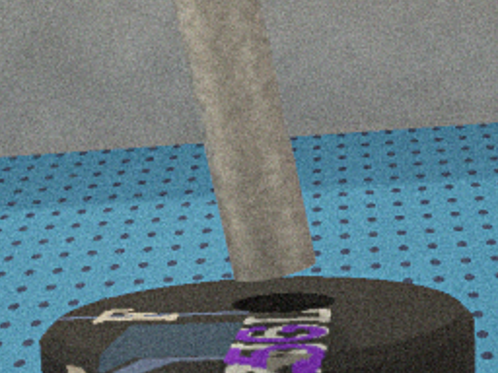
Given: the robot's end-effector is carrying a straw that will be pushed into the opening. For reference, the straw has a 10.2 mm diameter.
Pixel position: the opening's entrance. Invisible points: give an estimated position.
(283, 302)

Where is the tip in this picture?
(275, 269)

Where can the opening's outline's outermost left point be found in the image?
(231, 304)

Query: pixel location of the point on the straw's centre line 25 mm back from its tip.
(230, 66)

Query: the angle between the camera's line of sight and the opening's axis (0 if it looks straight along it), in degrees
79°

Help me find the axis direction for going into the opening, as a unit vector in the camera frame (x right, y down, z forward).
[0.04, 0.99, 0.12]

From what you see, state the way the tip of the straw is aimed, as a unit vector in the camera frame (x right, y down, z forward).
[0.20, 0.97, 0.15]

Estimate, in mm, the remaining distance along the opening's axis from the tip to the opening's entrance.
6 mm

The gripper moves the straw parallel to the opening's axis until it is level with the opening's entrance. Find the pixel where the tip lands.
(277, 316)

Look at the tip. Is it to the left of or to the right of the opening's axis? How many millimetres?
Left, 1 mm

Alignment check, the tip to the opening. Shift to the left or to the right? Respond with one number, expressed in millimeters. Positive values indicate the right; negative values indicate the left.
1

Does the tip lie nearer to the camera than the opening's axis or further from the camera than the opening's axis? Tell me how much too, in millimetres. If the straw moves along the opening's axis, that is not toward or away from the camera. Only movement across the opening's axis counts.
Nearer, 9 mm

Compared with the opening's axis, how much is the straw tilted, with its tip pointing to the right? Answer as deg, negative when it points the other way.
10

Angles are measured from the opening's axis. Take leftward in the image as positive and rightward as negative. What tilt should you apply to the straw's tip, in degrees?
10°
